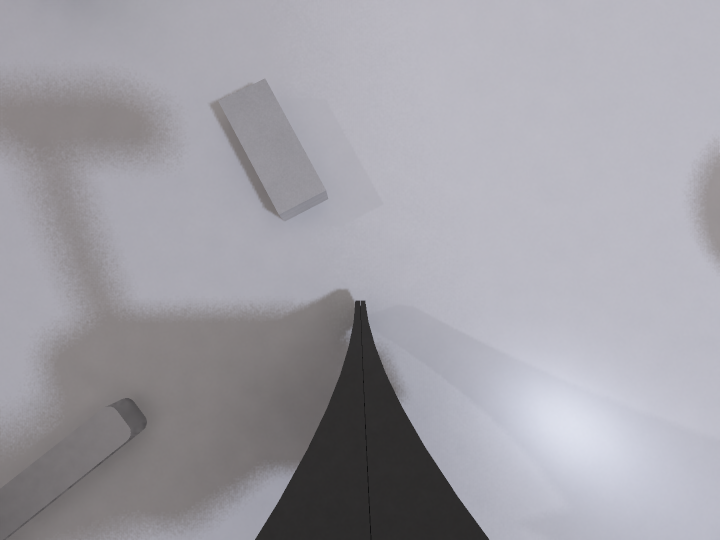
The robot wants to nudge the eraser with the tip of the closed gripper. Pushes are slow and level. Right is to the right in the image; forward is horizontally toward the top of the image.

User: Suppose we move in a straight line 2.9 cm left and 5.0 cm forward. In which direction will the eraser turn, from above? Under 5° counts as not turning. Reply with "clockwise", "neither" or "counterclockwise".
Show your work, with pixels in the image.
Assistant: The push goes from (359, 308) to (297, 199).
In the image, it goes mostly up.
The center of mass is at (275, 152).
The push's line passes through the center of mass.
Pushing up, through the center of mass, slides it with almost no turn.
Answer: neither

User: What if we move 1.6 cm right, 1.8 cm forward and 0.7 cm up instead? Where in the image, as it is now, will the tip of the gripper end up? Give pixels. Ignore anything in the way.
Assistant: (397, 266)

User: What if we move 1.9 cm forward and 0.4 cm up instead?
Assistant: (360, 266)

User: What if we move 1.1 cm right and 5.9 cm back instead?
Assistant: (385, 443)
